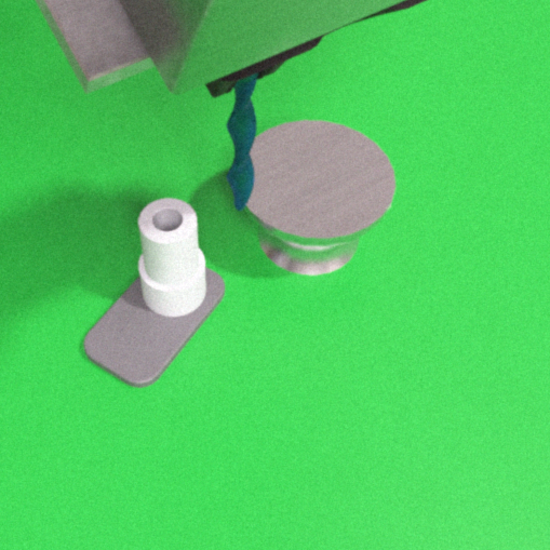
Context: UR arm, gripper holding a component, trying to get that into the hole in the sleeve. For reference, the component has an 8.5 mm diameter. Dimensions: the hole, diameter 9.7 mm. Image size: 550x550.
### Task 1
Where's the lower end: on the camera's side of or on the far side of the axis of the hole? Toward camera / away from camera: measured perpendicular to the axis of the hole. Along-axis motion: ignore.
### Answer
camera's side
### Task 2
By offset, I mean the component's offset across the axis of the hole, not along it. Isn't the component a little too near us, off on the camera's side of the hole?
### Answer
Yes
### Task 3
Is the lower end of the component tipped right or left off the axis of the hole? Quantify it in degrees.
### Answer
0°
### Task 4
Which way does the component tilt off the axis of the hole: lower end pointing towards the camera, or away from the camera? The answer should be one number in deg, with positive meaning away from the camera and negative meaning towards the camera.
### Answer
0
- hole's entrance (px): (167, 219)
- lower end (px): (240, 200)
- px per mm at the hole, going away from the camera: 2.4
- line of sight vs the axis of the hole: 40°
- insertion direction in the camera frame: [-0.01, 0.63, 0.78]
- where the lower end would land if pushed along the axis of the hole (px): (239, 222)
